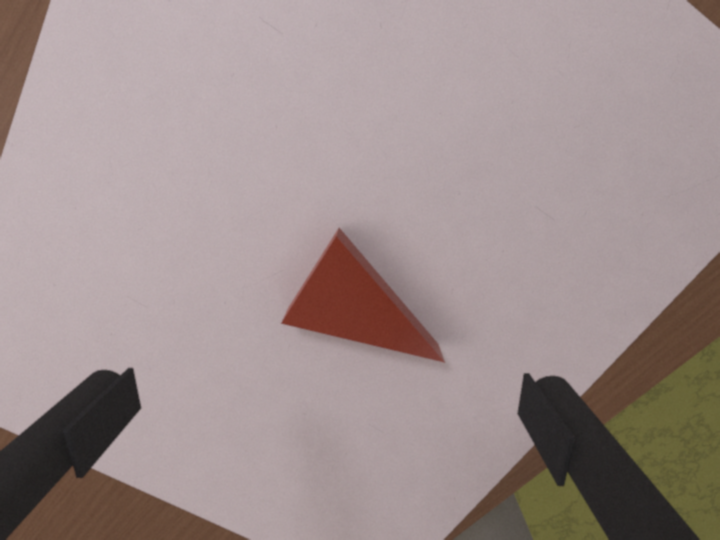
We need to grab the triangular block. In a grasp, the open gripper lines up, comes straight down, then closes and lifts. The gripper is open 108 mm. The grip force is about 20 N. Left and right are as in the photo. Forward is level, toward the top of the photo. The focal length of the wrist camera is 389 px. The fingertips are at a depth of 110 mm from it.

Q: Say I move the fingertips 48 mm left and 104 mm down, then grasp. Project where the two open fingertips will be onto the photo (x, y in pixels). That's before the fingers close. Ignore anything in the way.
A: (156, 270) and (356, 272)

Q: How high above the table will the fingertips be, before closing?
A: 13 mm

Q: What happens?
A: A finger hits the triangular block on the way in.

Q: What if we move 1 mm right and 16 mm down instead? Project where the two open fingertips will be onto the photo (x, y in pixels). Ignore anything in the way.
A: (169, 357) and (503, 362)

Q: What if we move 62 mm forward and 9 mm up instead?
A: (61, 163) and (574, 166)

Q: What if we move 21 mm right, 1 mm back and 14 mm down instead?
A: (229, 362) and (569, 367)
